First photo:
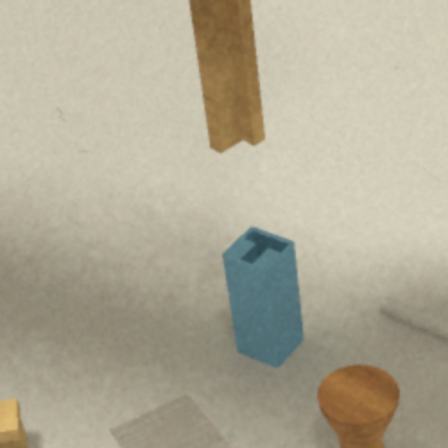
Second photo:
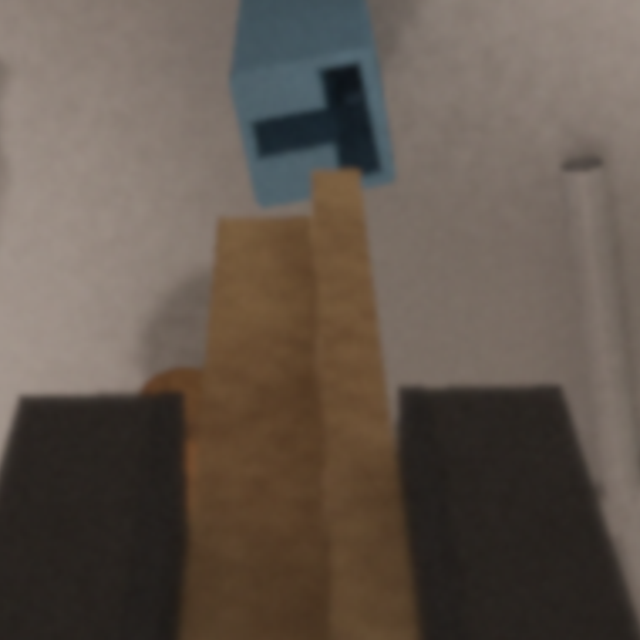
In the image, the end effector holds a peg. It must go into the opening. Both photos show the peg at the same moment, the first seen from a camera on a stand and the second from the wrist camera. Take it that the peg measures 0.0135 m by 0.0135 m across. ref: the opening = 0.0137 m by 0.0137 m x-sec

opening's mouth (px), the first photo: (258, 248)
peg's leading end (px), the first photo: (232, 140)
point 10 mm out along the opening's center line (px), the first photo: (255, 223)
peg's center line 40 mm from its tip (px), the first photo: (216, 13)
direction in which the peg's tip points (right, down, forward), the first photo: [-0.03, 0.69, 0.73]
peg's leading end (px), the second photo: (288, 237)
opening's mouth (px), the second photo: (313, 129)
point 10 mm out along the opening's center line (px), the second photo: (314, 157)
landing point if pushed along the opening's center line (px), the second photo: (290, 109)
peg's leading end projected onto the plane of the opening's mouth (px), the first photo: (247, 249)

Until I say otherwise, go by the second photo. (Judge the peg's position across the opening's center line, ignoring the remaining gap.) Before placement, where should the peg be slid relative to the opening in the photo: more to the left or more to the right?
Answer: It should be slid more to the right.

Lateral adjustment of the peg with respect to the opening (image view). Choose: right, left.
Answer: Right

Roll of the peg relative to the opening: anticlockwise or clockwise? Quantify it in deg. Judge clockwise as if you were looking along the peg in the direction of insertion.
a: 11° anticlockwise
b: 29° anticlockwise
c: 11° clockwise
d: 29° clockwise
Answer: c

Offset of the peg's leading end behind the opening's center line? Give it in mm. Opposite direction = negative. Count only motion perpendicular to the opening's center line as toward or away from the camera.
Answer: -2

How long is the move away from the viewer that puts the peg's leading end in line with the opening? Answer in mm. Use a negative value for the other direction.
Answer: 2

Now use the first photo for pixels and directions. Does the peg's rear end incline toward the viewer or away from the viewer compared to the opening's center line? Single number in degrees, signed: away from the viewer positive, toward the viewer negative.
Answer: 0
